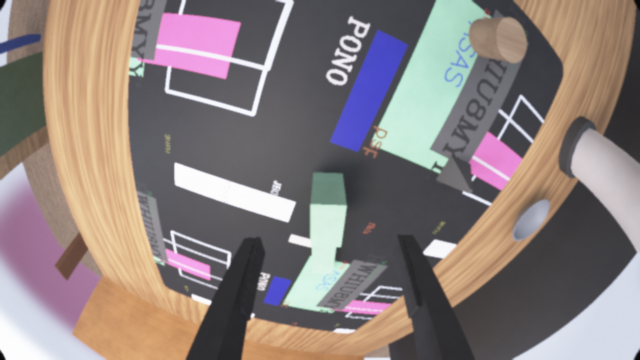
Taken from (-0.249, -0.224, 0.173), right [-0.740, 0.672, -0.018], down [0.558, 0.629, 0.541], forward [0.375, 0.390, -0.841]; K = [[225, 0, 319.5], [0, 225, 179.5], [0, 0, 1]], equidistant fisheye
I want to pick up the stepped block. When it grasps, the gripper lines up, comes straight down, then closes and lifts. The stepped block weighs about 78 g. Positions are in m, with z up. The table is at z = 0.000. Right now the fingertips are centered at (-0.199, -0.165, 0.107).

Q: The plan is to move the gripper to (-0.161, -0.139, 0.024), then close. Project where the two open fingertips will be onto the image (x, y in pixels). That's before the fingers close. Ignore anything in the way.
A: (279, 205) and (349, 204)

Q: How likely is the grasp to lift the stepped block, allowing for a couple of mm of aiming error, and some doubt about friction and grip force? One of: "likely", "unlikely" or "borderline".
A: likely
